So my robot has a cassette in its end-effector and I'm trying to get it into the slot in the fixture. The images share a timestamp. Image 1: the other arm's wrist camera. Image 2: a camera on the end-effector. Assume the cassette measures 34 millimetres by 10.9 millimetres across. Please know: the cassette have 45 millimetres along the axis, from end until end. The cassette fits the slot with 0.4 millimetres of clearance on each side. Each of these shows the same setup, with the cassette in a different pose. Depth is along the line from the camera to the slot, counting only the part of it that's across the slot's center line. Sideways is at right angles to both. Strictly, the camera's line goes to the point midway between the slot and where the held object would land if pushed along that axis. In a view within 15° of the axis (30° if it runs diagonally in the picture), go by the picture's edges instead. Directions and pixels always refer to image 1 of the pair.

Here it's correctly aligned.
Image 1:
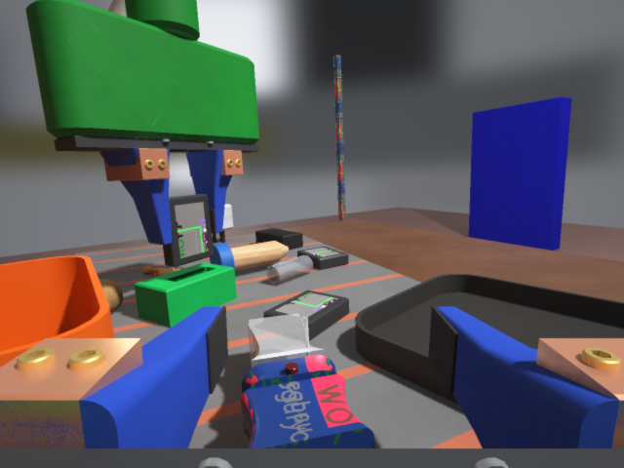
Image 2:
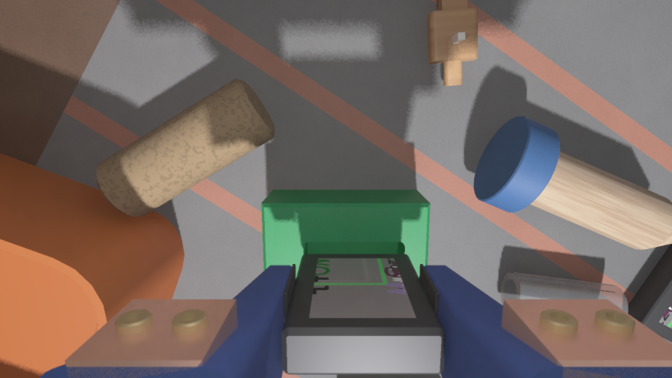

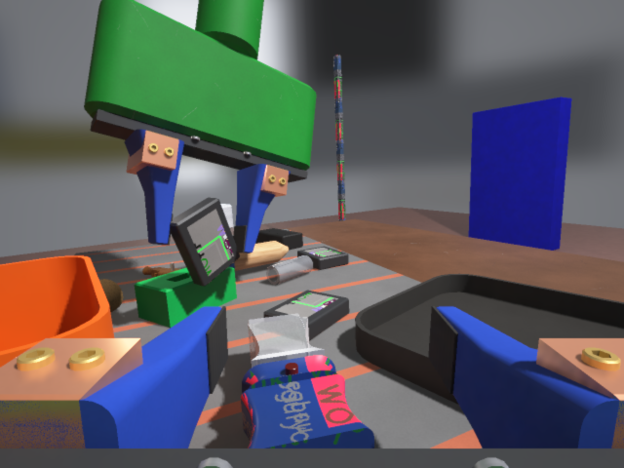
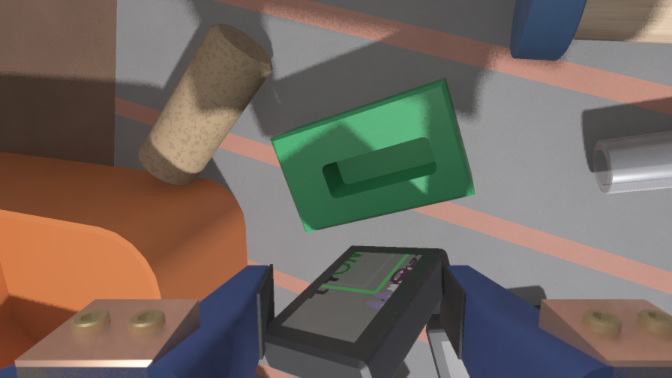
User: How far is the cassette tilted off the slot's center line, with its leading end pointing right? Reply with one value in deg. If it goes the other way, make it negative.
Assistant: 15
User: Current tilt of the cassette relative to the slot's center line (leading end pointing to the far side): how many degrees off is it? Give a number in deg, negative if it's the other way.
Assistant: 15
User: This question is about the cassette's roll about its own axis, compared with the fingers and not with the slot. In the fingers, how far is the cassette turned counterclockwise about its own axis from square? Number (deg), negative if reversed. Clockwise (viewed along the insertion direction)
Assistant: 22

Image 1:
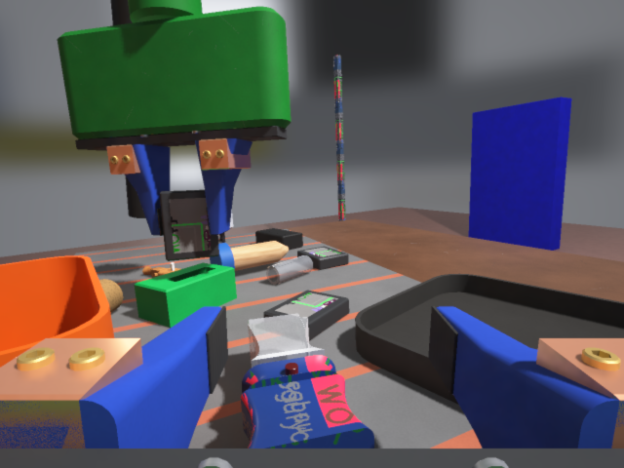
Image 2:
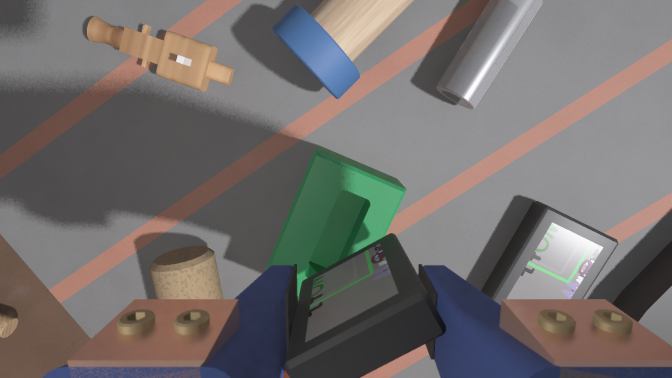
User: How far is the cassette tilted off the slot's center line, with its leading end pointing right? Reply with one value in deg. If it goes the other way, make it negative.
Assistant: -1
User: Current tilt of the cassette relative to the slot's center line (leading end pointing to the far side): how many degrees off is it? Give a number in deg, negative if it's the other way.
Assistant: -1
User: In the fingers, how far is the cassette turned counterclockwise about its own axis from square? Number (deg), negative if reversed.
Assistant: 29

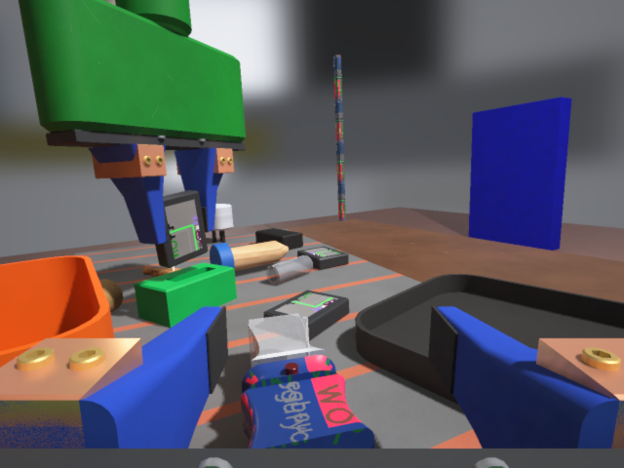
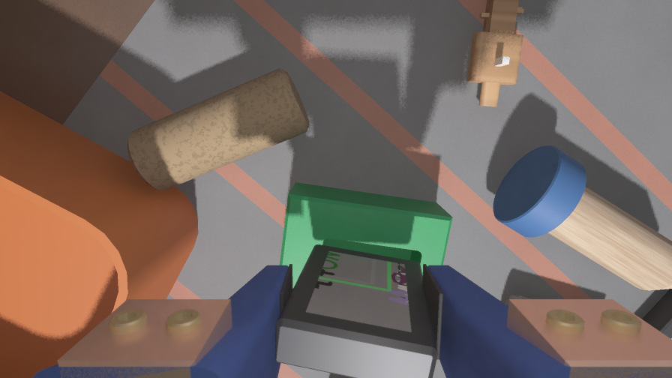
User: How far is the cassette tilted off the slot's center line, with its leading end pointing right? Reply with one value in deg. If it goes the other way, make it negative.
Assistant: 3
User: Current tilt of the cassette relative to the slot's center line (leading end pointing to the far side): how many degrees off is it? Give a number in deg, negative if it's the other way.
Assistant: 6
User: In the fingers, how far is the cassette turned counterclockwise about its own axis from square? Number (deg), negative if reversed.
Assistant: -8

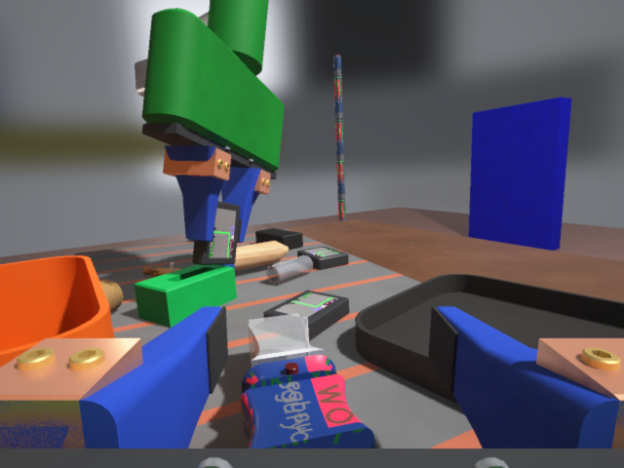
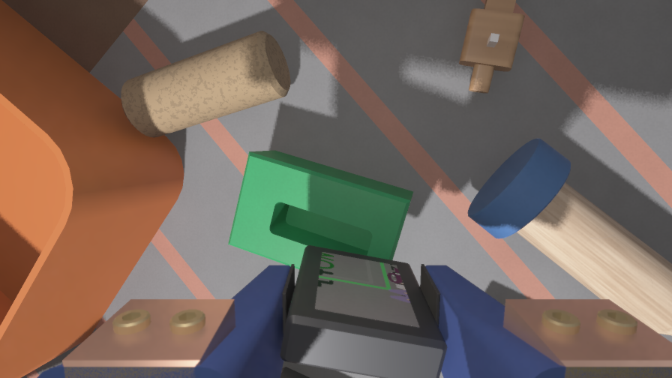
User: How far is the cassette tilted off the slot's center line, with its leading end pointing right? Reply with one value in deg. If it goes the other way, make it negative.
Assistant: -11
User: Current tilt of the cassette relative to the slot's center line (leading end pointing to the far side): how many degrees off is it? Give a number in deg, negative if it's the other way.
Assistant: -8
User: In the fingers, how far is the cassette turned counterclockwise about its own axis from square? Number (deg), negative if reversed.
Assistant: -11

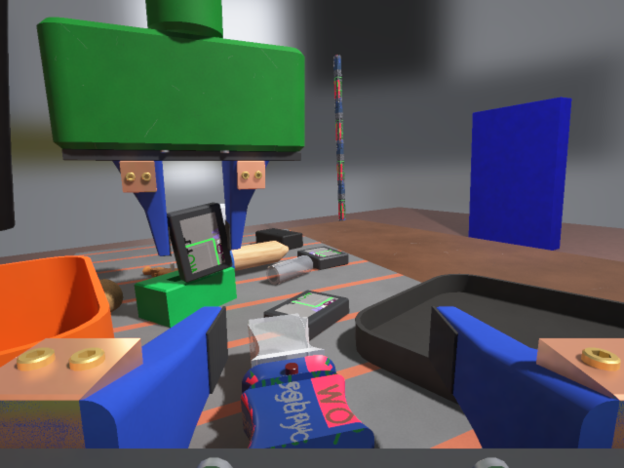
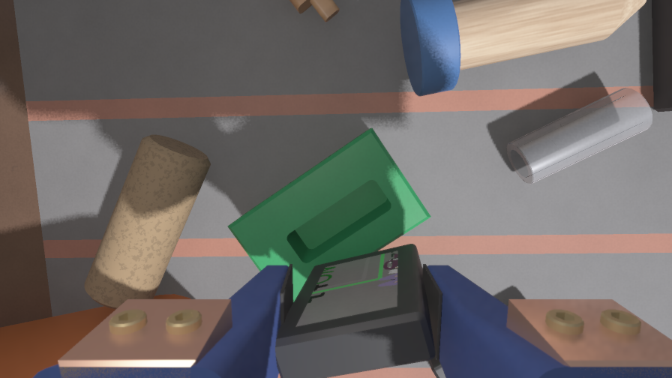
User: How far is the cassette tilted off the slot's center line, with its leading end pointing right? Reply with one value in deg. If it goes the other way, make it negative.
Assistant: 6
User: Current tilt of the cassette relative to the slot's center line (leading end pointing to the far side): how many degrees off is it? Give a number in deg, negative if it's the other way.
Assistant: 3
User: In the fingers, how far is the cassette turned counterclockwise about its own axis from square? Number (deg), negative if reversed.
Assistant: 17
